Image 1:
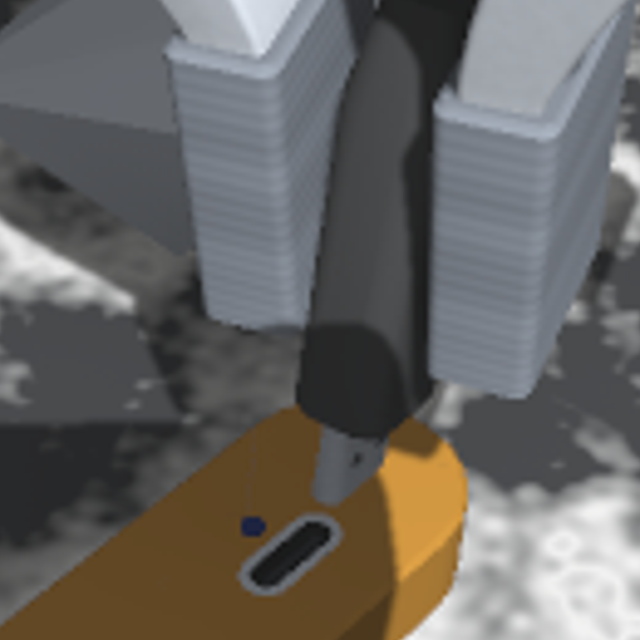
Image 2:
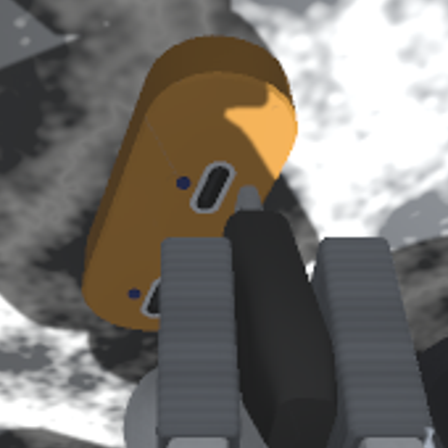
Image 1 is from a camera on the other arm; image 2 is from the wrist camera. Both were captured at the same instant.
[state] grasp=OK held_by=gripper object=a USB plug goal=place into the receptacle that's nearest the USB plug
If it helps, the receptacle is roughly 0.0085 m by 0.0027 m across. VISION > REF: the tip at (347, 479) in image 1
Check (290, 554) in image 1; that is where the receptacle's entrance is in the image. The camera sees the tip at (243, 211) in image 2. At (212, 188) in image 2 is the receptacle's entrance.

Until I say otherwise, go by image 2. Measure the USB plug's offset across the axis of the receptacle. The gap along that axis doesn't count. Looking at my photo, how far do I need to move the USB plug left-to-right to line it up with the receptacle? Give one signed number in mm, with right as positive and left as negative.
-3.8 mm
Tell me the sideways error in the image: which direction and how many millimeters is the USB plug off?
Right, 3.8 mm
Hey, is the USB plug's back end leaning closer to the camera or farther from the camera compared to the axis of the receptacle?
closer
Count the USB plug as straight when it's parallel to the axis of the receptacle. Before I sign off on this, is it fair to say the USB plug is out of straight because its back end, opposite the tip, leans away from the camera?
No
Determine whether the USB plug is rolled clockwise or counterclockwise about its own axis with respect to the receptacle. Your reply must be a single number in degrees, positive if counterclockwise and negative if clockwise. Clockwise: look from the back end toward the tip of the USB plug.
8
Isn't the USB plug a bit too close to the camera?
Yes
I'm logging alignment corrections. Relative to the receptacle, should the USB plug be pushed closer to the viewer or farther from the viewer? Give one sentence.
It should be pushed farther from the viewer.
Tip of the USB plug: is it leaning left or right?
Left.
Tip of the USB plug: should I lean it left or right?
Right.
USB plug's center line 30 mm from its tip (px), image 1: (430, 64)
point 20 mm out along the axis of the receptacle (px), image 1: (292, 353)
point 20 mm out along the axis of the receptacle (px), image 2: (222, 307)
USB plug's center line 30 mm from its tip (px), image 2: (292, 391)
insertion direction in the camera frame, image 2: [-0.03, -0.61, 0.79]
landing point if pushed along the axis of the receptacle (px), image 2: (238, 173)
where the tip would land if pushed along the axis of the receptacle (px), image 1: (344, 544)
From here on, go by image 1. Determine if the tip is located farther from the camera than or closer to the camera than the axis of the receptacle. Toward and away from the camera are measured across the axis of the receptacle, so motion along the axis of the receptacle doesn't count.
farther
